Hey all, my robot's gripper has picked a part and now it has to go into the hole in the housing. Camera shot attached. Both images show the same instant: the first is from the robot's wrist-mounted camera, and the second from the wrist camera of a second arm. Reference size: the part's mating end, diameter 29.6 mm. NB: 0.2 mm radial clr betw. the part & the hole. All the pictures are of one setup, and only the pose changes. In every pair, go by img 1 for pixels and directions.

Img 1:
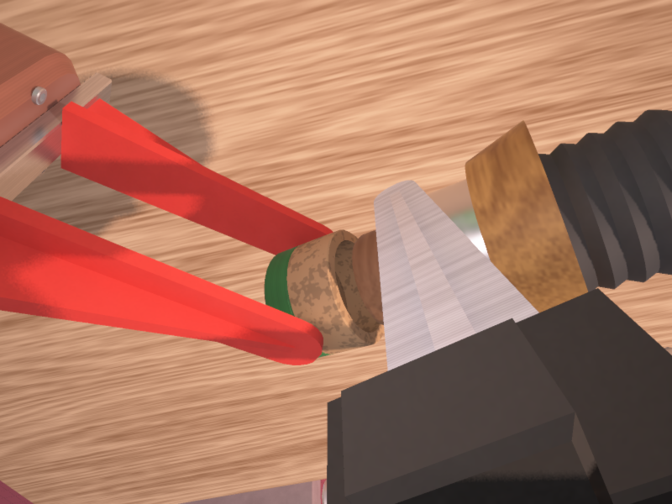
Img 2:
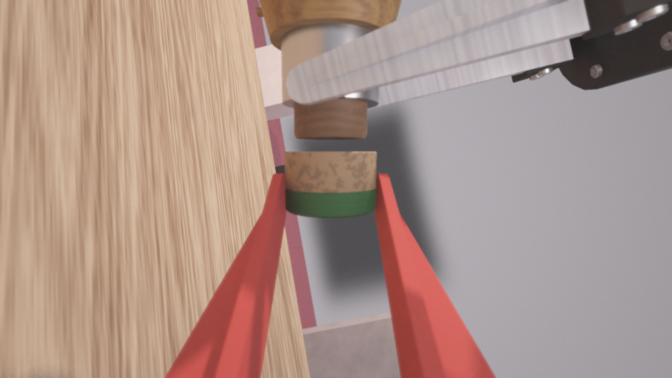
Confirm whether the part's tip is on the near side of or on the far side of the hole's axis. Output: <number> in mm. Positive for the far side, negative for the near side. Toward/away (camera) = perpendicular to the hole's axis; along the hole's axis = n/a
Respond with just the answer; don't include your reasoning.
0.0

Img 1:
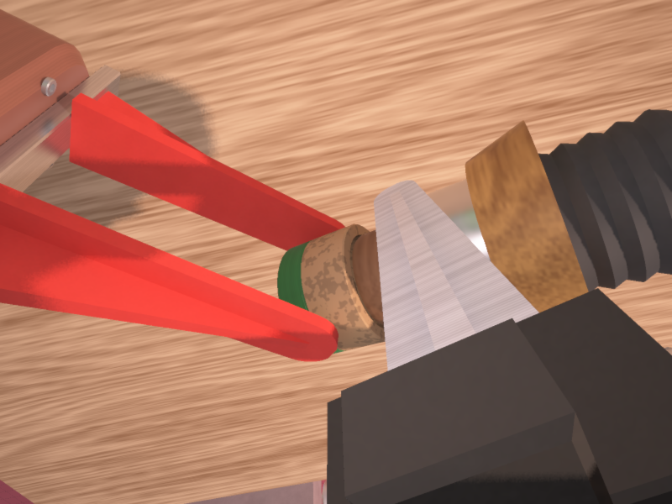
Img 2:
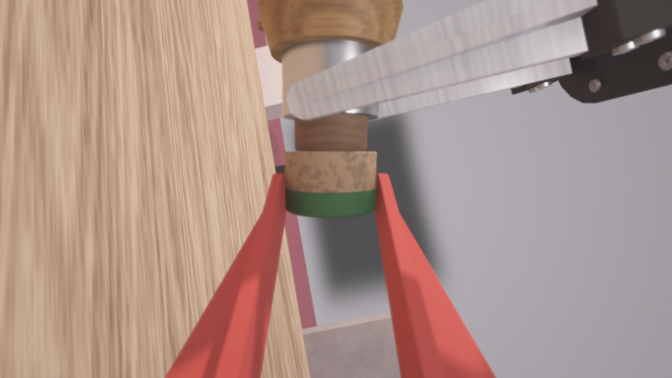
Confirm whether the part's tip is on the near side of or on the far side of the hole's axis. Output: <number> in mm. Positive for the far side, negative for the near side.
0.0

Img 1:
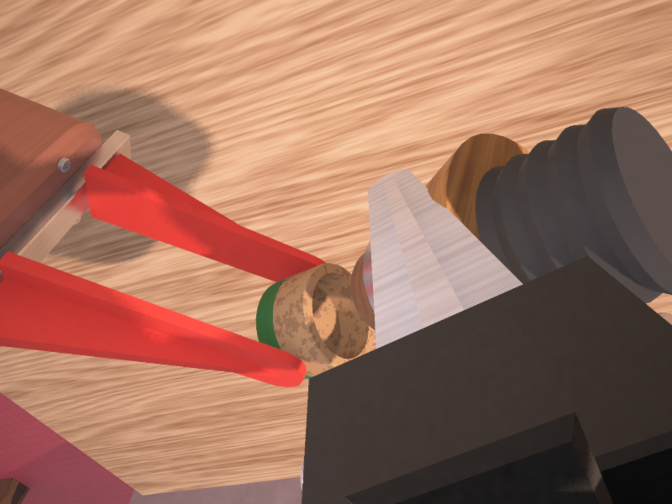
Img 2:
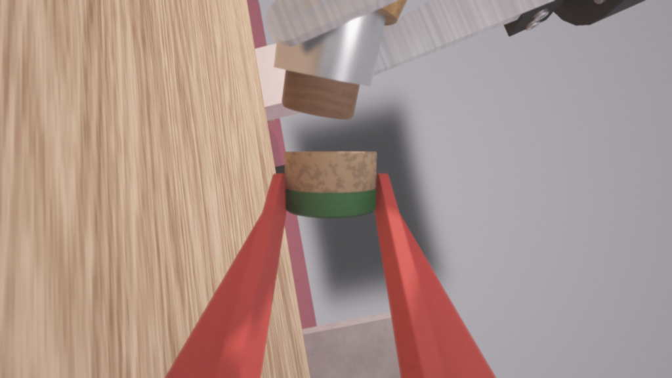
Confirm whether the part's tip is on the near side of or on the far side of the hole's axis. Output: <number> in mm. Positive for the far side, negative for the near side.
4.6

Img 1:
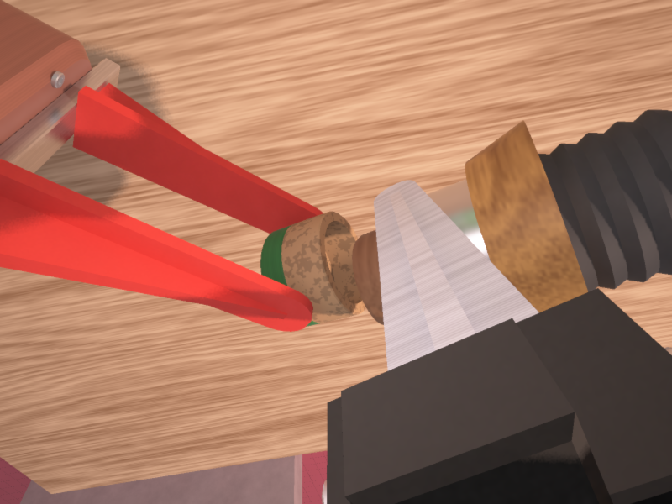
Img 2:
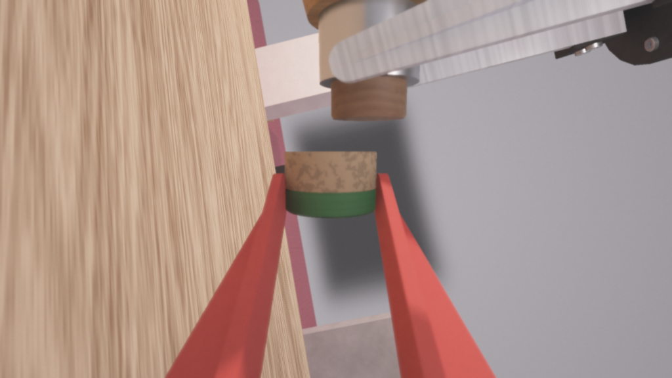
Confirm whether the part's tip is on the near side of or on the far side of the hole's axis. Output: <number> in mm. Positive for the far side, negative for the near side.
-12.6

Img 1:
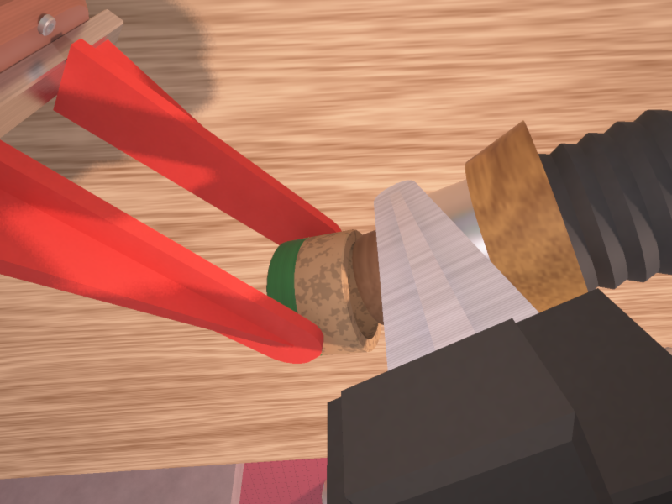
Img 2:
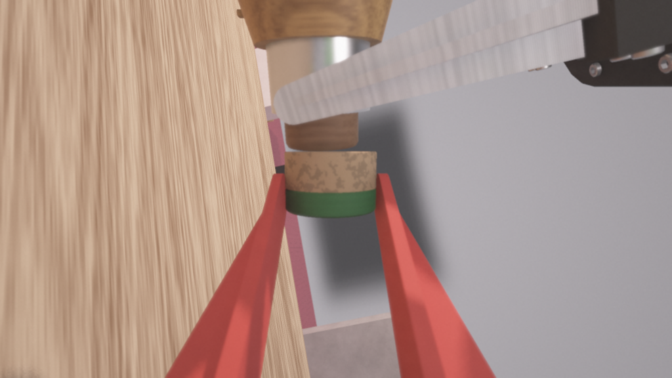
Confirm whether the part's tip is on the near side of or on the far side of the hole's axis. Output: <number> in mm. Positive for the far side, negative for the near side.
2.6

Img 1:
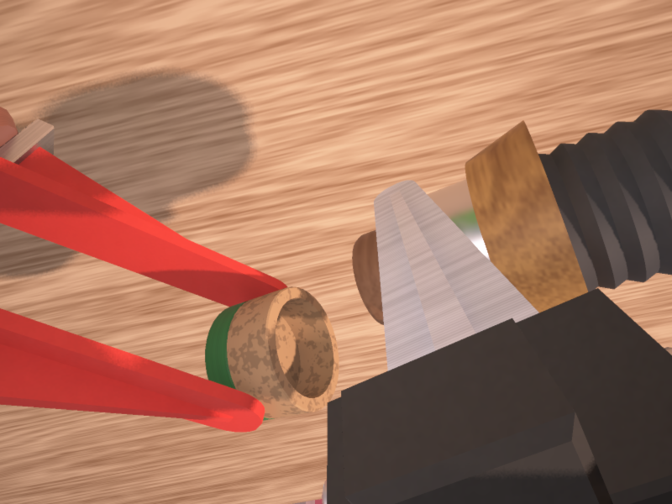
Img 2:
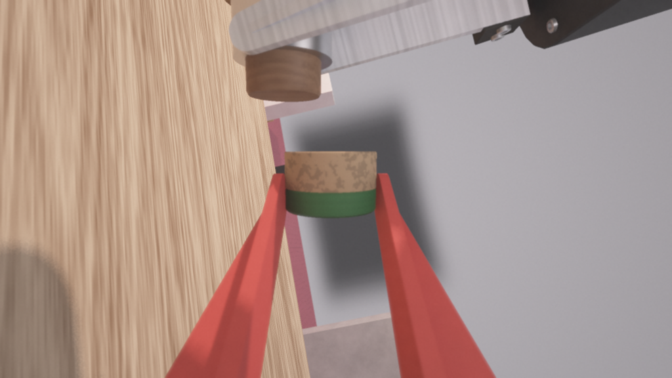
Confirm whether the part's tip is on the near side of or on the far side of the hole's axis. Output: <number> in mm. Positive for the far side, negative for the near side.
12.7
